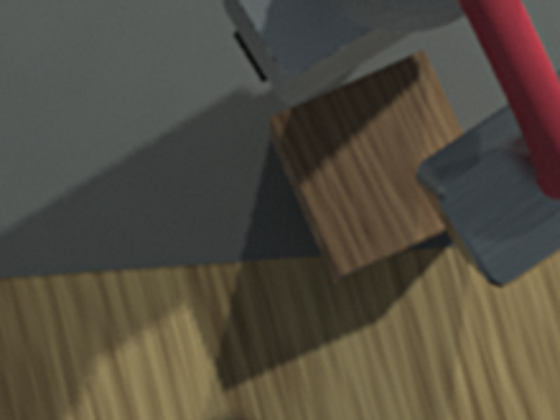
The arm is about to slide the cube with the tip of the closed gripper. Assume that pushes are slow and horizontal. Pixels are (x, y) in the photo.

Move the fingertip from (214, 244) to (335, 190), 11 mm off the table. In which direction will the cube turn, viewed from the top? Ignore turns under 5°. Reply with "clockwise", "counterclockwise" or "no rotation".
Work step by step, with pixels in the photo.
In the photo, it goes mostly right.
The center of mass is at (377, 169). Projected to the push's height, it's at (374, 174).
The push's line passes through the center of mass.
Pushing right, through the center of mass, slides it with almost no turn.
Answer: no rotation
